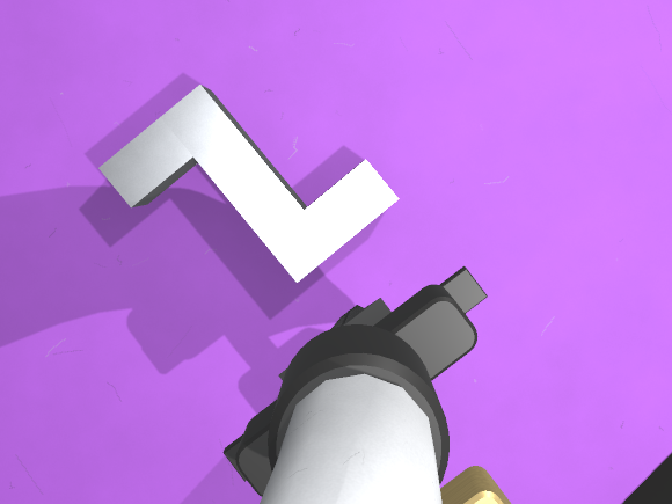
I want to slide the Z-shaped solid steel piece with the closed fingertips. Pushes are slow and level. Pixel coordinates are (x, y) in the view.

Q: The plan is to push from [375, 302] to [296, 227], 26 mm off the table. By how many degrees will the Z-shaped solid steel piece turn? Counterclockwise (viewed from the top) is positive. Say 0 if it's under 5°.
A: 0
